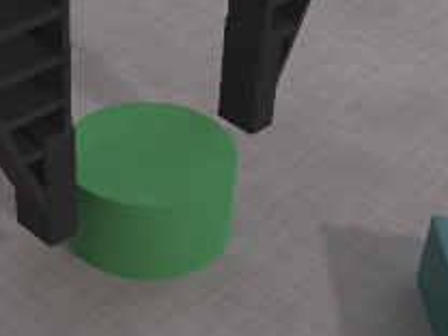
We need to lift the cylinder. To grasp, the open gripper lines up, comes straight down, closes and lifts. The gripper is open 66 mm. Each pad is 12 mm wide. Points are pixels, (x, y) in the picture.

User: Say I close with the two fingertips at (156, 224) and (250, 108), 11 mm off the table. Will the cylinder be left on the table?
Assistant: Yes
